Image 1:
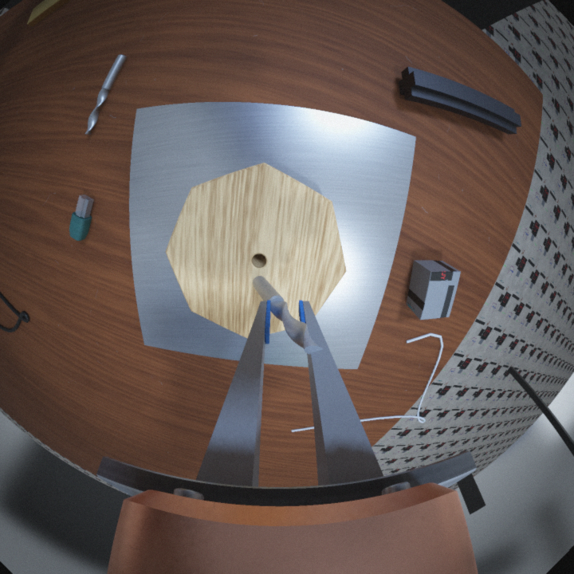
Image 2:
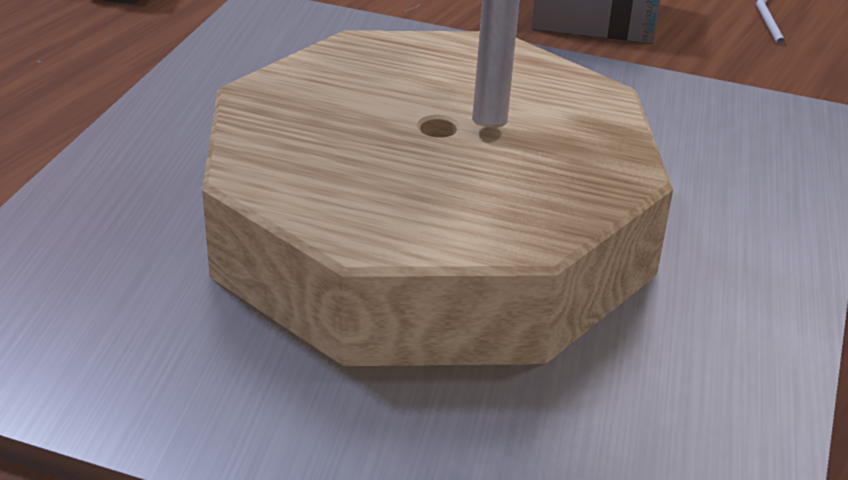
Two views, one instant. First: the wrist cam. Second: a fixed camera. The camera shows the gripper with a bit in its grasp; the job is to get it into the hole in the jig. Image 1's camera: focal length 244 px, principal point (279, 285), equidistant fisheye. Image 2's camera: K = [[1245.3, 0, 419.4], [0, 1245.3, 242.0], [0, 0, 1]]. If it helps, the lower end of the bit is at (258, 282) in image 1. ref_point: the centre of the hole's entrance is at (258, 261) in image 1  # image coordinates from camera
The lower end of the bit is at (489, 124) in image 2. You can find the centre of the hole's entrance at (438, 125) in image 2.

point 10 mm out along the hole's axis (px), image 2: (440, 86)

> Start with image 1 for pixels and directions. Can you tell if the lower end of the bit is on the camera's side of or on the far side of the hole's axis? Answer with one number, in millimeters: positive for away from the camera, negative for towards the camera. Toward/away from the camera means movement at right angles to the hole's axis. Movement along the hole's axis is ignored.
+11.1

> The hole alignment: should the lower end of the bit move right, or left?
left

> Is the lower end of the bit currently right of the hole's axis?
yes
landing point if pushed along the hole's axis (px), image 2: (488, 133)
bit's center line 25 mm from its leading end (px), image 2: (499, 10)
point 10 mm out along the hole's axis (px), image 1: (257, 267)
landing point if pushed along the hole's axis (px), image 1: (259, 280)

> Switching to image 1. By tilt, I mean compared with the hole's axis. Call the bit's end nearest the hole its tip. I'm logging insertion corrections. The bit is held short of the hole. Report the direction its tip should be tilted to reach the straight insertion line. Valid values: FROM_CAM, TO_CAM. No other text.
TO_CAM

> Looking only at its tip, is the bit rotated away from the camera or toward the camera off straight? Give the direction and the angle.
Away from the camera, 6.9°

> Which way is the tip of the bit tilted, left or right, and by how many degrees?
Left, 18.6 degrees
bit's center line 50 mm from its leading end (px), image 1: (293, 325)

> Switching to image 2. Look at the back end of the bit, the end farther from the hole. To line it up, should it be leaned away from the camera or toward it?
Toward it

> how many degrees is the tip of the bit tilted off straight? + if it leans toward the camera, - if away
+19.8°
